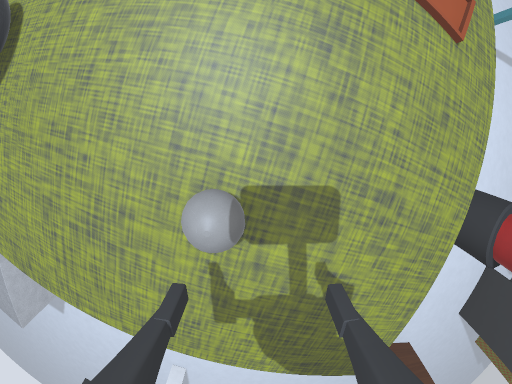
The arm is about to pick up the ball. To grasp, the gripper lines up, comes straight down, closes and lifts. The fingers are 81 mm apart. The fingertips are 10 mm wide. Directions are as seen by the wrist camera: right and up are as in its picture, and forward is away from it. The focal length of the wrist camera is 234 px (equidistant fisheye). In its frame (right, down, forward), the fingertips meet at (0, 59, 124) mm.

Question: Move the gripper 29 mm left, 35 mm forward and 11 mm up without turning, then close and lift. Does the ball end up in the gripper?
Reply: No

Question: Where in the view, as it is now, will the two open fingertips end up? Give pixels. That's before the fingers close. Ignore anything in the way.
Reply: (162, 256) and (272, 259)

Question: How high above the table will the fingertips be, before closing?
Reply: 29 mm

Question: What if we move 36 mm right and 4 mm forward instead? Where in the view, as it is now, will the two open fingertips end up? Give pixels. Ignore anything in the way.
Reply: (249, 291) and (376, 283)

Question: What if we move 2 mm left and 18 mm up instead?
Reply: (182, 263) and (325, 264)

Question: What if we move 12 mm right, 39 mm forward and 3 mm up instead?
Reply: (217, 268) and (326, 267)

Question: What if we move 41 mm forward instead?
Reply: (202, 270) and (310, 270)

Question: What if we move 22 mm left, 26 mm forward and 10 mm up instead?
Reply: (167, 261) and (284, 265)

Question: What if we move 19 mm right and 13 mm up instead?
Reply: (217, 273) and (357, 269)
